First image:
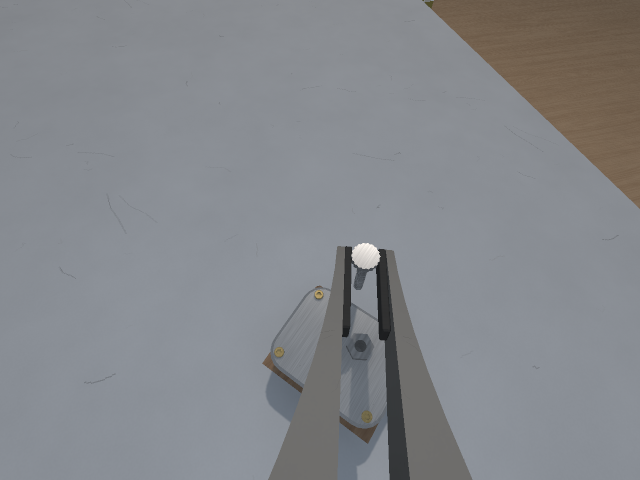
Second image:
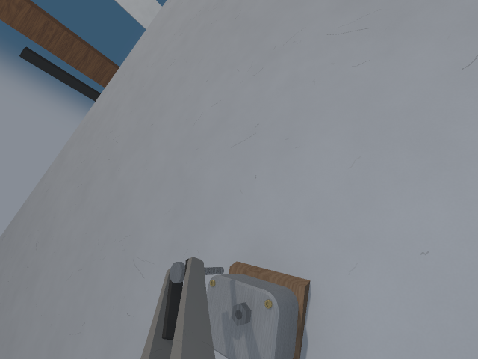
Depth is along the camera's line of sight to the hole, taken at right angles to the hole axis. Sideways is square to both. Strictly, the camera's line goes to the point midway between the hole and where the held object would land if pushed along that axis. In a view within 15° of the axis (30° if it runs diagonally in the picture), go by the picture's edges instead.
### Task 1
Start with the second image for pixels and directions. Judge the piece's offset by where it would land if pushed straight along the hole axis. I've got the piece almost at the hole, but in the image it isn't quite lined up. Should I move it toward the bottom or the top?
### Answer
bottom
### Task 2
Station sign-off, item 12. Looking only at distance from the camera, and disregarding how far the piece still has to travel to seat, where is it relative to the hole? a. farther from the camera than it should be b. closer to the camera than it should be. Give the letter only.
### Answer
a
